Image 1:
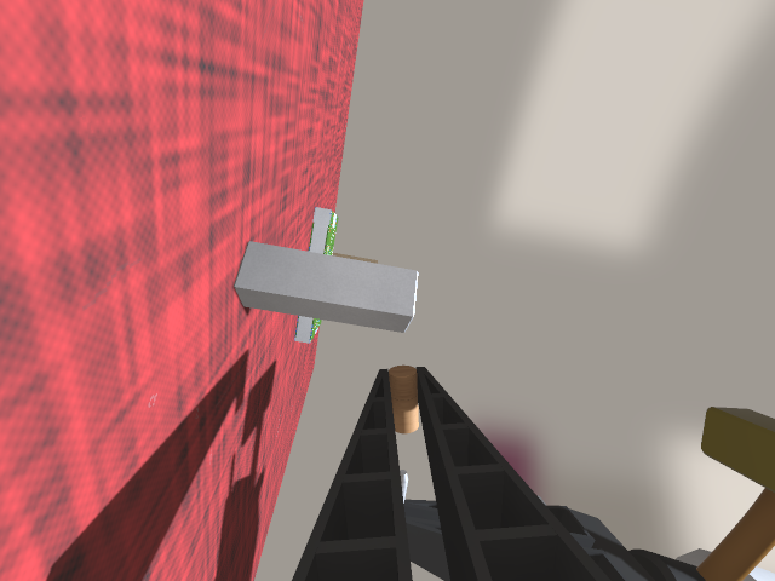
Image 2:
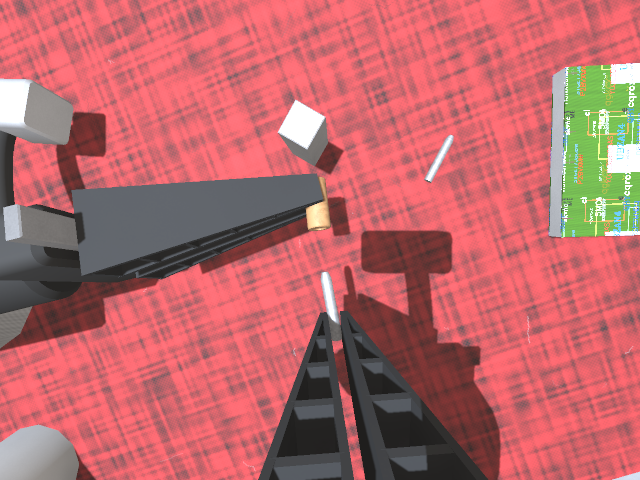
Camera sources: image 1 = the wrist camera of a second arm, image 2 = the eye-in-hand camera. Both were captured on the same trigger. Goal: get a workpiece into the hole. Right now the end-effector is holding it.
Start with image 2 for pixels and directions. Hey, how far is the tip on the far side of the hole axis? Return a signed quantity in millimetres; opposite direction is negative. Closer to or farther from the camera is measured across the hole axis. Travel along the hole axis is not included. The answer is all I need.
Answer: 1.5
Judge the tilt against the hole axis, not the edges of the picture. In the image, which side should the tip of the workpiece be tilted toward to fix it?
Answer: Right
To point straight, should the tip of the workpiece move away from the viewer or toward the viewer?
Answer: away
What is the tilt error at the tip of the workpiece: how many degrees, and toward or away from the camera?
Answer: 10° toward the camera
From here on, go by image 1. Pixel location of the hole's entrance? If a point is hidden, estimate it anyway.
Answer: (405, 426)
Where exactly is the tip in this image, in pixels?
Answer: (403, 472)
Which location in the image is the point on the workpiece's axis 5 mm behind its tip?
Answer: (401, 482)
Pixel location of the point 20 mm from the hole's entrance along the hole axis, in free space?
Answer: (406, 470)
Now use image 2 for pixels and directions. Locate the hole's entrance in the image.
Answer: (319, 228)
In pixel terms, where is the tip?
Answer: (324, 271)
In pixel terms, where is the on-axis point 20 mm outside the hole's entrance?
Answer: (324, 270)
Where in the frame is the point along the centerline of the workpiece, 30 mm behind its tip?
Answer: (336, 334)
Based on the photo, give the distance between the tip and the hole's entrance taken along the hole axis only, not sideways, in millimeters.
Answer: 20.6 mm
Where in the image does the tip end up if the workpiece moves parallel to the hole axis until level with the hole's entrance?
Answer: (319, 229)
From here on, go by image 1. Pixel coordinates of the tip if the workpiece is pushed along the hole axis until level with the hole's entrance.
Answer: (401, 426)
